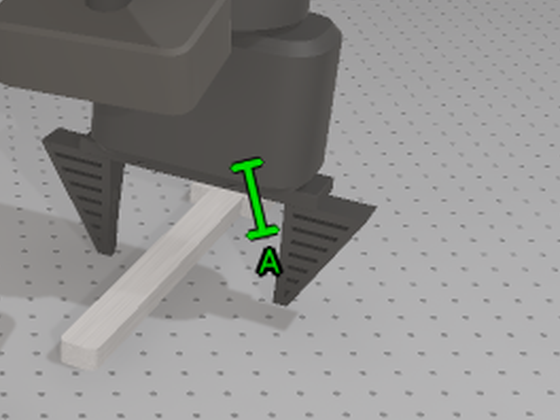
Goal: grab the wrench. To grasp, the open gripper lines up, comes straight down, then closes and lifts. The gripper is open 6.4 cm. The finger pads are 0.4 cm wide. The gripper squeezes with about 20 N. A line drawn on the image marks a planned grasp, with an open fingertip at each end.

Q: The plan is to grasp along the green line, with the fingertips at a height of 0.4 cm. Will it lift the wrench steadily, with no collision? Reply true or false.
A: true
